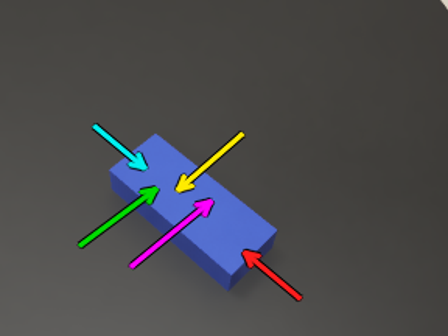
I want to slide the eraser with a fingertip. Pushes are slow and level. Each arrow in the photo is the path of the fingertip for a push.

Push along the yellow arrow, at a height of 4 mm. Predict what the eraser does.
It slides, and turns counterclockwise by about 25° (seen from above).
